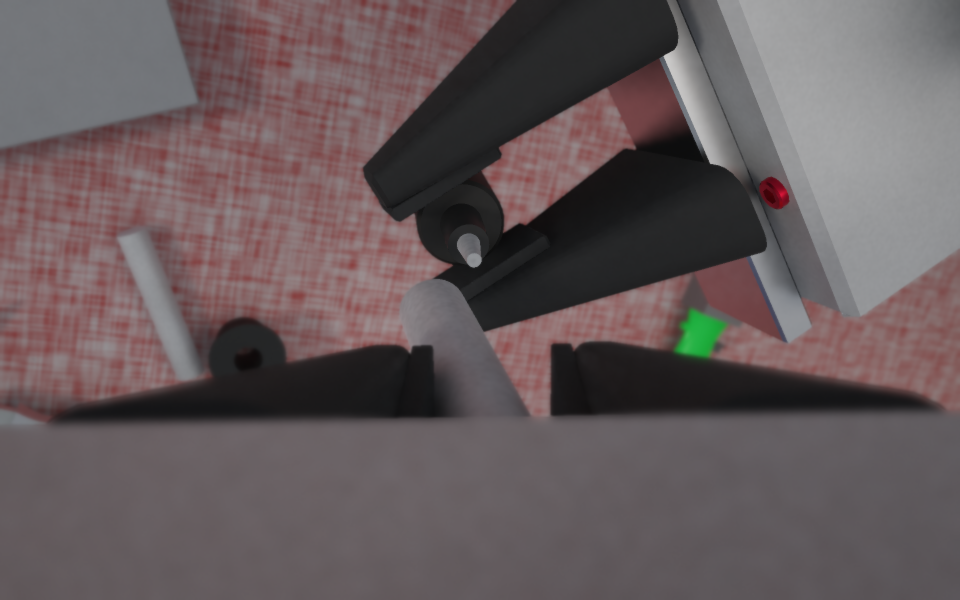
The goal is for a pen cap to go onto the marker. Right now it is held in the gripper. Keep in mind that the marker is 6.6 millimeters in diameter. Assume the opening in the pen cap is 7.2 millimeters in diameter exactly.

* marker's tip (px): [474, 260]
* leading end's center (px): [432, 309]
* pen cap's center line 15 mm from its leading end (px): [455, 360]
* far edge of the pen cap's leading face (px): [439, 337]
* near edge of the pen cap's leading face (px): [424, 279]
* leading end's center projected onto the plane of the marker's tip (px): [431, 304]
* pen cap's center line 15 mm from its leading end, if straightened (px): [440, 356]

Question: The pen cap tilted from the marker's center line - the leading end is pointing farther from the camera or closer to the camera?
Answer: closer

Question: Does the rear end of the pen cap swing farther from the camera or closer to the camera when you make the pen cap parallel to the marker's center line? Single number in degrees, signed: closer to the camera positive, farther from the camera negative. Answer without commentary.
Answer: 4

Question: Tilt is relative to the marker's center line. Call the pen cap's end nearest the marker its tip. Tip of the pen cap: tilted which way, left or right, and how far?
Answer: 6° to the left

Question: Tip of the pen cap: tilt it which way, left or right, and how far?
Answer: 6° to the right

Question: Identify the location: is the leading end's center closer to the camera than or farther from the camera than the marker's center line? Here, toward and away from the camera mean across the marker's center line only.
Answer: farther

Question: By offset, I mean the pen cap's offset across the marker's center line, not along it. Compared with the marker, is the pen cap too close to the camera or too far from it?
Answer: Too far
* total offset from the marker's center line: 8.4 mm
